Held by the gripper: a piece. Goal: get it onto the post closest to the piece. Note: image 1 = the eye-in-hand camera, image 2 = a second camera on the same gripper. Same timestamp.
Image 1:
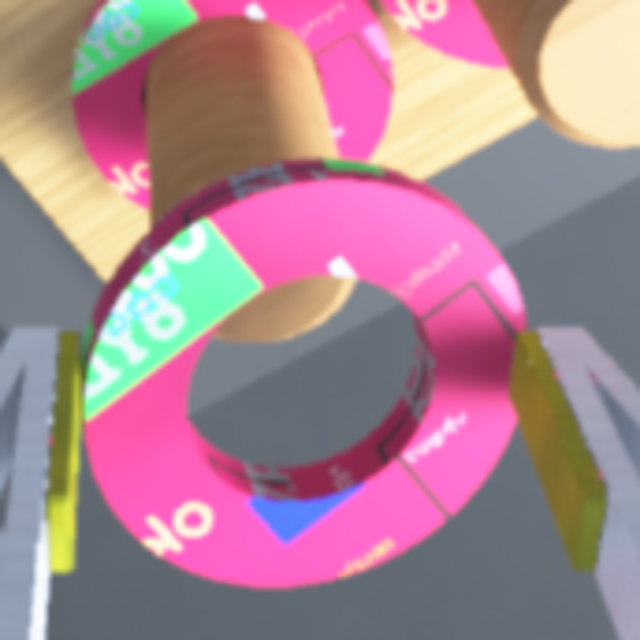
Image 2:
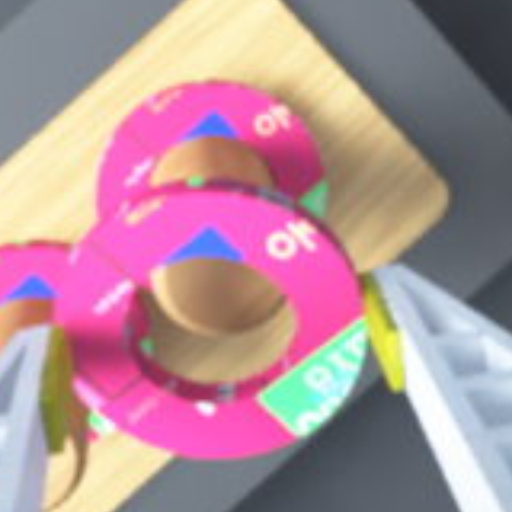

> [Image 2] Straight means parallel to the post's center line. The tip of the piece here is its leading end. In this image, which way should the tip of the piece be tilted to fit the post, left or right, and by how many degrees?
Left, 9.9 degrees
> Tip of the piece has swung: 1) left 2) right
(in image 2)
2
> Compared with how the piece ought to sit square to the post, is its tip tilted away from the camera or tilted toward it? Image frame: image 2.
Toward it
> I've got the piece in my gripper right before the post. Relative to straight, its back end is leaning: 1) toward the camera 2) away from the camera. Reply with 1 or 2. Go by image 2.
2
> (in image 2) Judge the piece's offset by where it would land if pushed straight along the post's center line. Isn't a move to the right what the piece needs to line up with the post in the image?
Yes
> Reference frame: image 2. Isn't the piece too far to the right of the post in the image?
No
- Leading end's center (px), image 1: [297, 359]
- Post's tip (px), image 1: [256, 269]
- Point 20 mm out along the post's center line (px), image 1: [274, 401]
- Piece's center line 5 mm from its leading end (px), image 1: [312, 390]
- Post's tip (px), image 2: [226, 273]
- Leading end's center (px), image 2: [213, 311]
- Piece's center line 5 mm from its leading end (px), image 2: [210, 331]
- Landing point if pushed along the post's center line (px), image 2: [208, 274]
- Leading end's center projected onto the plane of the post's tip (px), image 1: [282, 271]
